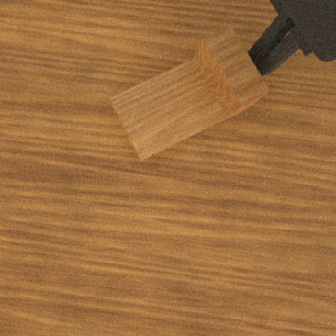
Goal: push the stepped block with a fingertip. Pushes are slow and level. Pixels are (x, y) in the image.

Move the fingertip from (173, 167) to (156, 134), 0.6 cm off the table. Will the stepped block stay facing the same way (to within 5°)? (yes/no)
no
